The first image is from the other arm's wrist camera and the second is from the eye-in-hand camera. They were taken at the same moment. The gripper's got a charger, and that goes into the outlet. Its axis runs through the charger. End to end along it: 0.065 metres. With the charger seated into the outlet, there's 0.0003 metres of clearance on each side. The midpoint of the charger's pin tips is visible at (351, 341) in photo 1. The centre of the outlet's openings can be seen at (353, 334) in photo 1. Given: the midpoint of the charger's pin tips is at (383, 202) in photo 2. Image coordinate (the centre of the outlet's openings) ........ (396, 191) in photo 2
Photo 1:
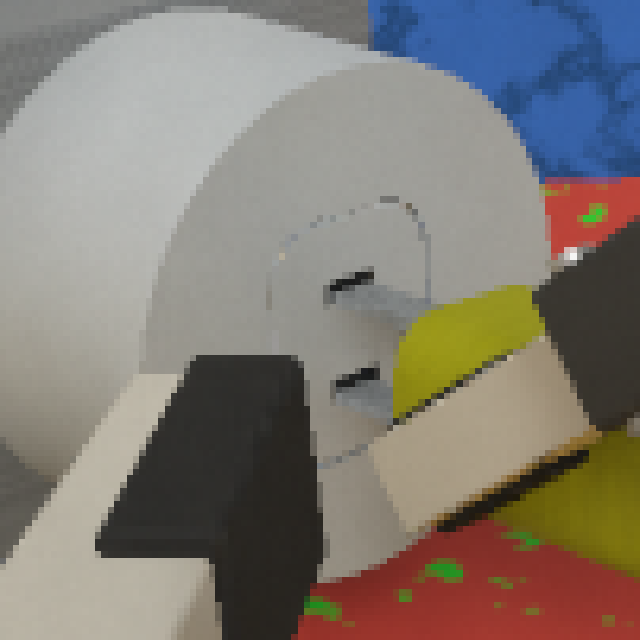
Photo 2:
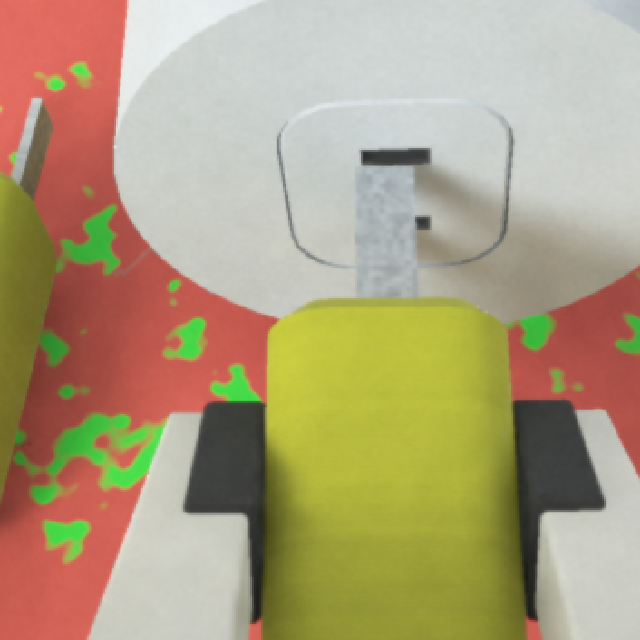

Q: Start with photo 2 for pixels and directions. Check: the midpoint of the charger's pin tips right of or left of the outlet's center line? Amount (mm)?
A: left, 1.5 mm
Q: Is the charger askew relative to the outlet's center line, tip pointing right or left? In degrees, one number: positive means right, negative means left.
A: -1
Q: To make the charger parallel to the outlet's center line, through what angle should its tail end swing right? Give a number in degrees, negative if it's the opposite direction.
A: -1
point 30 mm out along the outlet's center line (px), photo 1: (529, 400)
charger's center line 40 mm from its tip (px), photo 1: (594, 431)
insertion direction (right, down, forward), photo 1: [-0.80, -0.28, 0.54]
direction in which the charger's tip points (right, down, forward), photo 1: [-0.80, -0.27, 0.53]
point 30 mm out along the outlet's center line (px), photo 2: (400, 427)
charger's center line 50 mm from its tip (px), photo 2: (392, 623)
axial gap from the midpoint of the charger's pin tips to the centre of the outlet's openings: 1.4 mm
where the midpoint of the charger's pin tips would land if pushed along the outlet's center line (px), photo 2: (383, 192)
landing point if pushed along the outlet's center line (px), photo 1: (344, 338)
